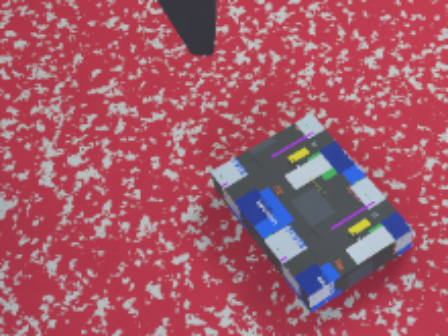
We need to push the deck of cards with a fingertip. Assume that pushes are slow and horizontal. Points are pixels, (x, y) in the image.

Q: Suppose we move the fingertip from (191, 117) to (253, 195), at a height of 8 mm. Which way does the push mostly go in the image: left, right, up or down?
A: down

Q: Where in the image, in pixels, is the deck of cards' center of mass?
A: (311, 209)

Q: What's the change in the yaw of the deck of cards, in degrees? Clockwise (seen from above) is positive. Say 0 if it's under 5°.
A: -11
